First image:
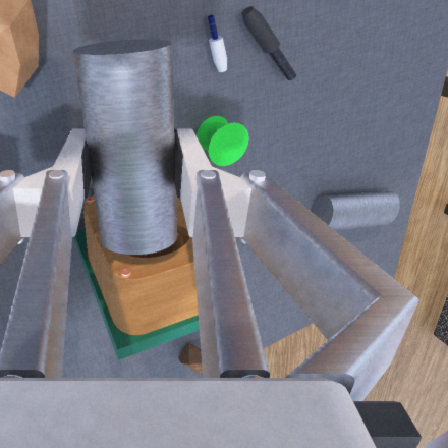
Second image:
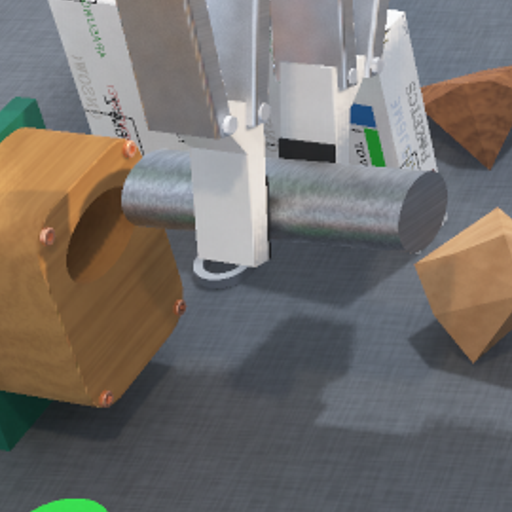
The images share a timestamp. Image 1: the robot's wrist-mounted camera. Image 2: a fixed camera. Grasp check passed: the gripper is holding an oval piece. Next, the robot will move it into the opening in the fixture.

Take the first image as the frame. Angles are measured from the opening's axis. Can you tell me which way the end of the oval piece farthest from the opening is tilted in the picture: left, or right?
Left
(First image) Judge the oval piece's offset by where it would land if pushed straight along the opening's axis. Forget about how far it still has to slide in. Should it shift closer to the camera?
No
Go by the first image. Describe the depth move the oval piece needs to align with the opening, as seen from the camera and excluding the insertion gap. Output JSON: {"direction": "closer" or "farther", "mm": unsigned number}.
{"direction": "farther", "mm": 13}
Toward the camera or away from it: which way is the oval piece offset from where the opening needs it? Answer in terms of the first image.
Toward
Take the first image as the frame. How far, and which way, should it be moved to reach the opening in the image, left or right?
8 mm right
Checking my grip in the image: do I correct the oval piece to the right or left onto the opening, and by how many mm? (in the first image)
Right, 8 mm
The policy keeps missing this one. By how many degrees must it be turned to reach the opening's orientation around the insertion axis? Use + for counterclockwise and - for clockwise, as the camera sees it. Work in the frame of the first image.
21°
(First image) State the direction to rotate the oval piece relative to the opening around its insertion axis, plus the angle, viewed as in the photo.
counterclockwise, 21°
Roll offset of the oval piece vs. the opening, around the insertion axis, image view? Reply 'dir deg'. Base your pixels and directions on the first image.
cw 21
